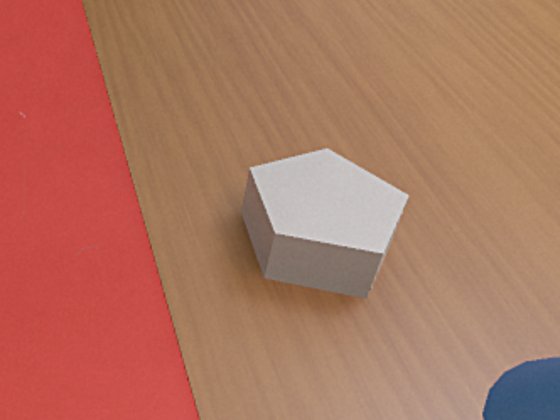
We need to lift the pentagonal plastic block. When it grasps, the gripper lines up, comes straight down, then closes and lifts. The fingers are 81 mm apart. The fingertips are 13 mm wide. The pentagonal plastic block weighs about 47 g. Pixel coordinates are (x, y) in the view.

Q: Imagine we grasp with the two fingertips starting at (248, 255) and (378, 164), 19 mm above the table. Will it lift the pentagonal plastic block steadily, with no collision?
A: Yes
